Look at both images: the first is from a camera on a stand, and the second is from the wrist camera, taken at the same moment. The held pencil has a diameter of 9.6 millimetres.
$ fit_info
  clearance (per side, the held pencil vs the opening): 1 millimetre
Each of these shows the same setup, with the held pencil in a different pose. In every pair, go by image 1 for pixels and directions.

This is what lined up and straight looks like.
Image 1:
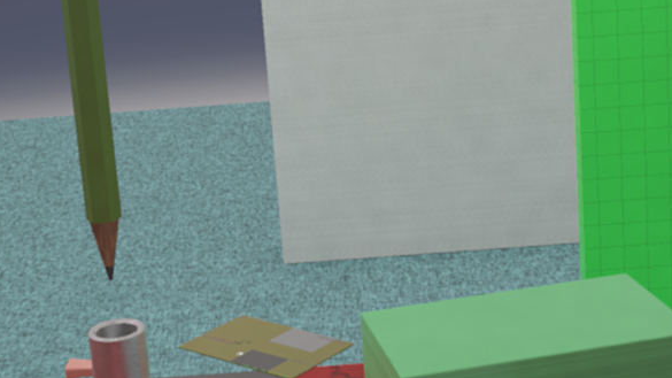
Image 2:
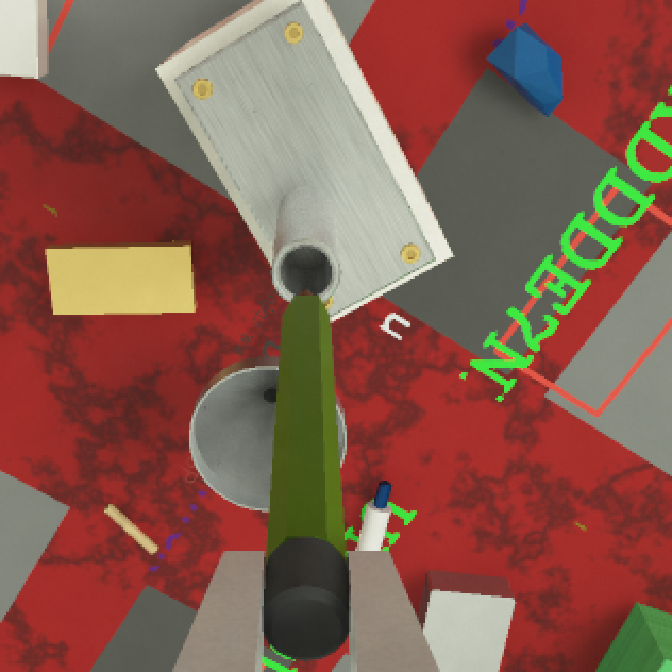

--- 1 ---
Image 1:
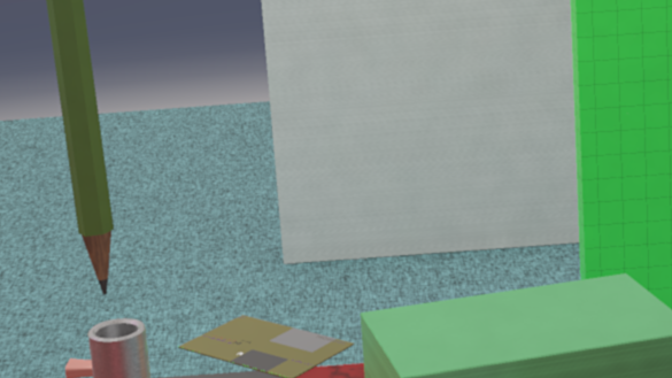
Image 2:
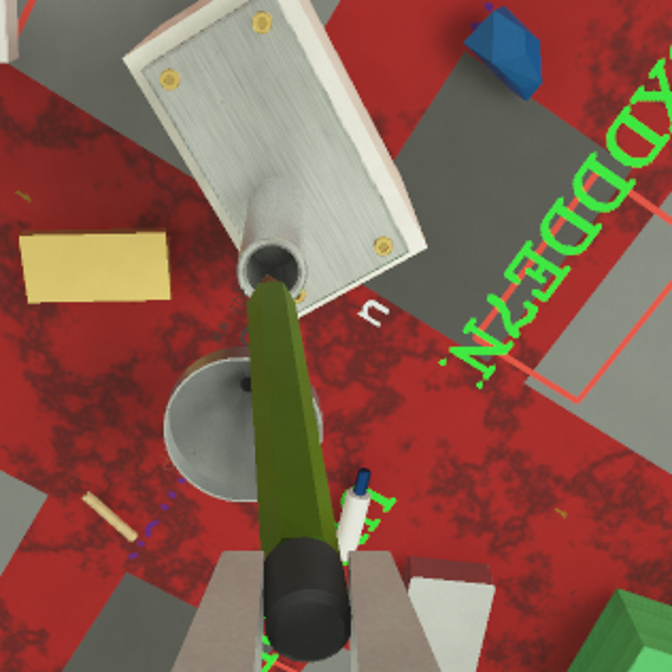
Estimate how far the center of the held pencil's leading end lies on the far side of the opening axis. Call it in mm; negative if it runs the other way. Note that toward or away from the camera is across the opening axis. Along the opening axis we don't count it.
-1.5
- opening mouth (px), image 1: (116, 328)
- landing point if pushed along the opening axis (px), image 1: (109, 331)
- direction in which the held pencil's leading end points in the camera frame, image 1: [0.10, 0.98, 0.16]

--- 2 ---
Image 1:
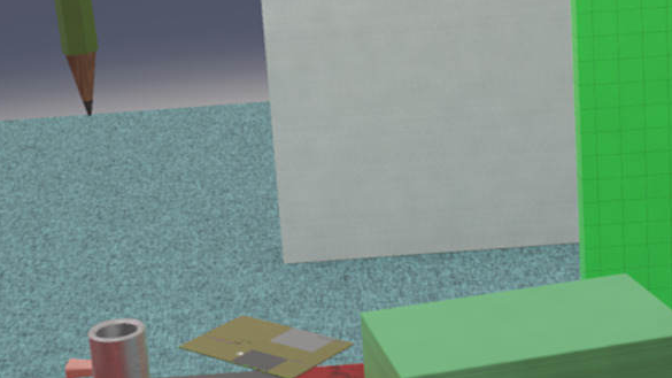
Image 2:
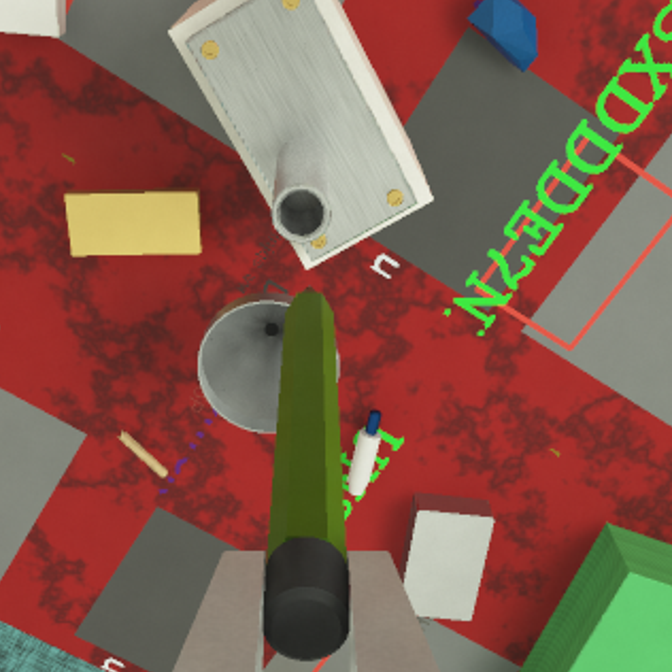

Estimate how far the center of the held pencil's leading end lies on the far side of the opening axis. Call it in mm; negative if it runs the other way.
+1.9
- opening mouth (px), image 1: (116, 328)
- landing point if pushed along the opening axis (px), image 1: (113, 326)
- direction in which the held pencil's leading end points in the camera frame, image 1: [0.10, 0.97, 0.23]

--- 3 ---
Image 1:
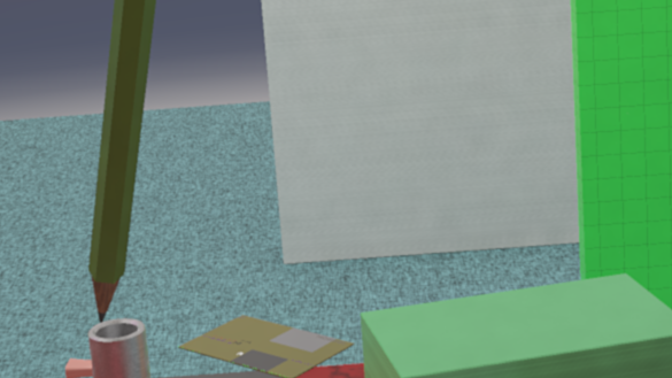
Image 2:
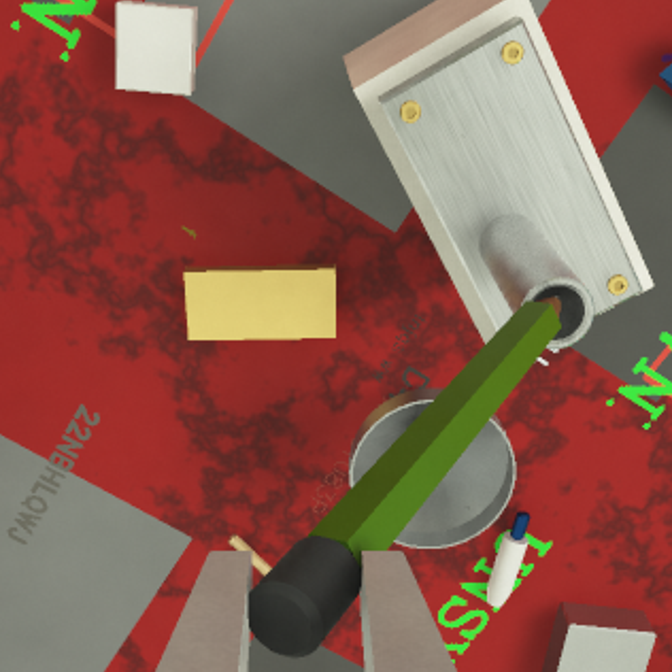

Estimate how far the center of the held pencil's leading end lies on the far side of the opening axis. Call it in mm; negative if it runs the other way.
-2.6
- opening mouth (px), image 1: (116, 328)
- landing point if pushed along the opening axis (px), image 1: (102, 334)
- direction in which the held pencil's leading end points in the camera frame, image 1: [-0.17, 0.83, 0.53]
